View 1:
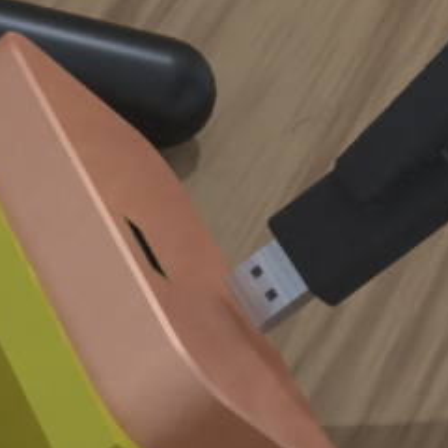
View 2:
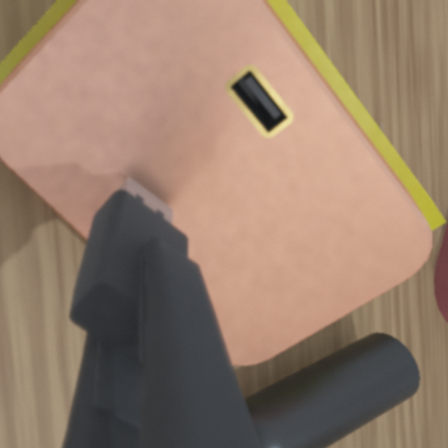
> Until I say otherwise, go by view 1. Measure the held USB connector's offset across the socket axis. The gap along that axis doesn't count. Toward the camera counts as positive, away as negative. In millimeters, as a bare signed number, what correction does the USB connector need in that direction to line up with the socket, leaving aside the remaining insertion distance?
23.7

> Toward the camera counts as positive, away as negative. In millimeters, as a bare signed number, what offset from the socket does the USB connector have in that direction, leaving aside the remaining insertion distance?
-23.7

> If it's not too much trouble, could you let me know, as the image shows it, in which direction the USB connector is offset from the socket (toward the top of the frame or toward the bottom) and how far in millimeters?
Toward the bottom of the frame, 18.0 mm

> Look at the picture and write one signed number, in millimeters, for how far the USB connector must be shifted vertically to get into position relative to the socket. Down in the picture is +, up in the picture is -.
-18.0 mm

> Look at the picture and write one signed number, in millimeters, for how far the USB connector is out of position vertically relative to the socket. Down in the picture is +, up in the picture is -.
+18.0 mm
